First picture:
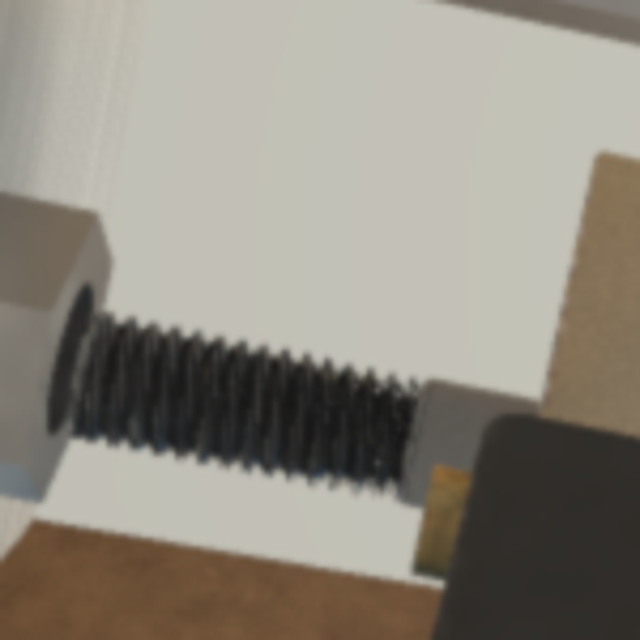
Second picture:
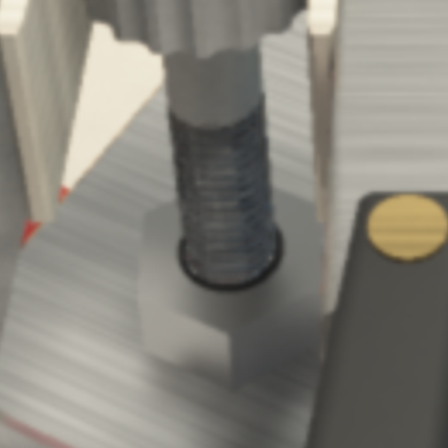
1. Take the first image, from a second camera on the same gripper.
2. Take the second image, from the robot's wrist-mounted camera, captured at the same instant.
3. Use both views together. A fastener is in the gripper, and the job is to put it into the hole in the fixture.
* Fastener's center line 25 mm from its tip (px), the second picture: [210, 41]
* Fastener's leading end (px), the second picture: [230, 249]
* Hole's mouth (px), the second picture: [231, 249]
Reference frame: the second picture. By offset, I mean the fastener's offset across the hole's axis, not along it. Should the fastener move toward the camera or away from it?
away
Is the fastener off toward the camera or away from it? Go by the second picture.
toward
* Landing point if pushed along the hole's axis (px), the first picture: [65, 370]
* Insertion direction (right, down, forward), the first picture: [-0.96, -0.21, -0.16]
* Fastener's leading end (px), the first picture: [84, 374]
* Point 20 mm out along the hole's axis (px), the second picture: [215, 87]
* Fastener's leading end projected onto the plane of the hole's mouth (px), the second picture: [230, 258]
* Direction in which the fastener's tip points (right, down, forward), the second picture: [0.00, 0.81, 0.59]
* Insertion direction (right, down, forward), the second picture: [0.00, 0.81, 0.59]
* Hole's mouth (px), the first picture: [70, 359]
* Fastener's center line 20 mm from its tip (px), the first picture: [427, 443]
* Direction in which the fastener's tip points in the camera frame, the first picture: [-0.96, -0.21, -0.16]
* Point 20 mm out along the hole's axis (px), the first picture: [411, 428]
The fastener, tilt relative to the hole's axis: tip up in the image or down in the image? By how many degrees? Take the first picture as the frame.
0 deg
